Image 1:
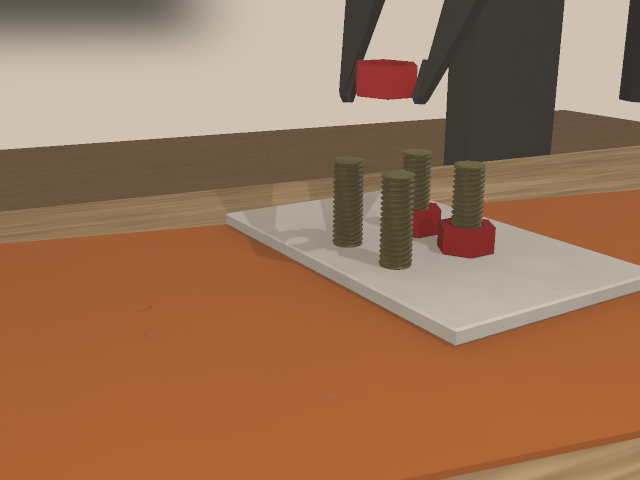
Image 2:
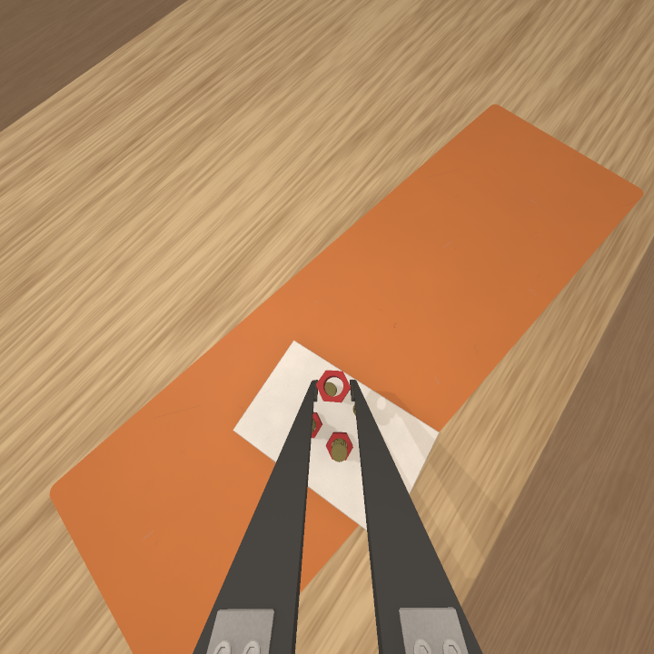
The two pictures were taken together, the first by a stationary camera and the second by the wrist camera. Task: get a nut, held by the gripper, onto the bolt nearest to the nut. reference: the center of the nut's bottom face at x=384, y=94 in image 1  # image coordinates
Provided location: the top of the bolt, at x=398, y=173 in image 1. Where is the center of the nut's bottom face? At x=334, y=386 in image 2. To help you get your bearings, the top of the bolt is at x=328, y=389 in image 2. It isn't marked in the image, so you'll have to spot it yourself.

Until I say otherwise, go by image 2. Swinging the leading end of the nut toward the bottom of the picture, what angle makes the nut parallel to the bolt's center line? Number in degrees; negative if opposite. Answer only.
-2
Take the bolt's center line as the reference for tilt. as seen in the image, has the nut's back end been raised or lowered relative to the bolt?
it's been raised.
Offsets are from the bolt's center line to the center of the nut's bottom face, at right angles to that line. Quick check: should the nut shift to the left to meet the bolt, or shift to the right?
It should shift to the left.
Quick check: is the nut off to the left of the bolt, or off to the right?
It's off to the right.
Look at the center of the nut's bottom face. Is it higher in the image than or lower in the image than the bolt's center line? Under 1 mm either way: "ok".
Higher
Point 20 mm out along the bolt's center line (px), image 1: x=400, y=114
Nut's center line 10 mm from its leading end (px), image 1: x=386, y=63
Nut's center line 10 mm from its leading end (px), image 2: x=333, y=385
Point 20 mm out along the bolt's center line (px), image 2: x=327, y=389
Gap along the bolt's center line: 26.6 mm
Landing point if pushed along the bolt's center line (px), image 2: x=335, y=387
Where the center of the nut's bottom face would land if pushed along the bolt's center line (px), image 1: x=382, y=172
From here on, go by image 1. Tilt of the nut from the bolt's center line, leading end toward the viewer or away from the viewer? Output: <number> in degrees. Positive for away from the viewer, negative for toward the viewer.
3
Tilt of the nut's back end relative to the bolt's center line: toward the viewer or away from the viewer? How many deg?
Toward, 3°
